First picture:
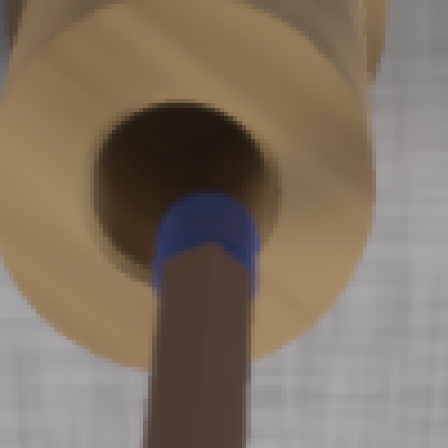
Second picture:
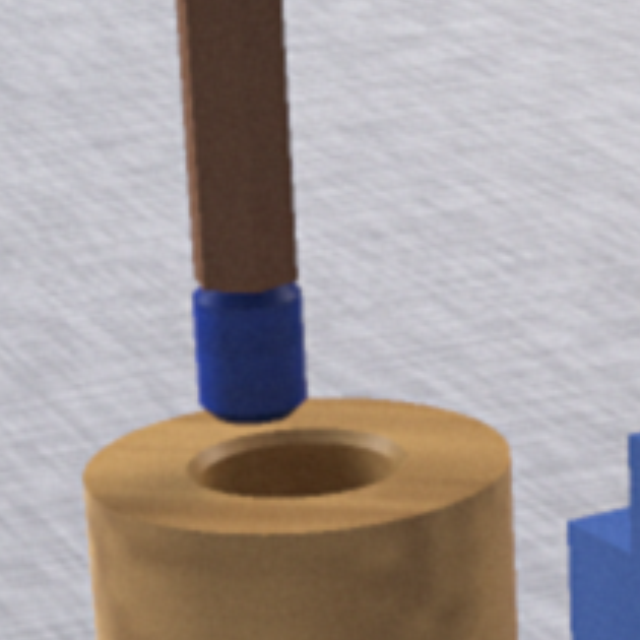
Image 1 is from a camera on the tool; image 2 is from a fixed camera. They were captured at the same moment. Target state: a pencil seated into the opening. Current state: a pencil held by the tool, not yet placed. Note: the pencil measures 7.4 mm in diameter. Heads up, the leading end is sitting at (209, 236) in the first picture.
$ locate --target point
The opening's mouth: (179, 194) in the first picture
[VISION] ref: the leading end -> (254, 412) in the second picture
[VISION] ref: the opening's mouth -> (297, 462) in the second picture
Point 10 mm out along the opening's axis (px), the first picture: (174, 252)
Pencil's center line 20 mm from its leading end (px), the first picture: (199, 360)
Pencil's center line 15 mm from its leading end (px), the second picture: (240, 195)
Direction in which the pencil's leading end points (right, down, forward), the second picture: [0.04, 0.92, 0.40]
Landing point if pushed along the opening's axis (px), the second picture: (257, 460)
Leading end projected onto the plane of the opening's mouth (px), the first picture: (210, 217)
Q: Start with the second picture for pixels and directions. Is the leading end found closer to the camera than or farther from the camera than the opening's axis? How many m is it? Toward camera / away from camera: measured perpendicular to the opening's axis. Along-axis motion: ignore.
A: 0.0009 m farther
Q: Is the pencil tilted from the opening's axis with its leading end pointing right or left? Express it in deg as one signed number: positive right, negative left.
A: 0
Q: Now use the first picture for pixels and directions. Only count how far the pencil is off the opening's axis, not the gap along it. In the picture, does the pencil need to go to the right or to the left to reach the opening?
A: It needs to go to the left.
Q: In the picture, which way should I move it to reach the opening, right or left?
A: left
